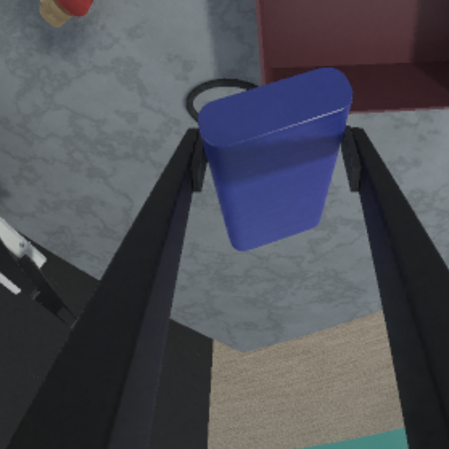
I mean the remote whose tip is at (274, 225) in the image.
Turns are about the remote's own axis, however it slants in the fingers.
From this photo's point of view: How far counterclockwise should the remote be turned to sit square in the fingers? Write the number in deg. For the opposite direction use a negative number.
-20

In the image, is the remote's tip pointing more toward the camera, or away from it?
Away

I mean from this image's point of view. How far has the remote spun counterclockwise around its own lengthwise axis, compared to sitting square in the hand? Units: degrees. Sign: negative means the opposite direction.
20
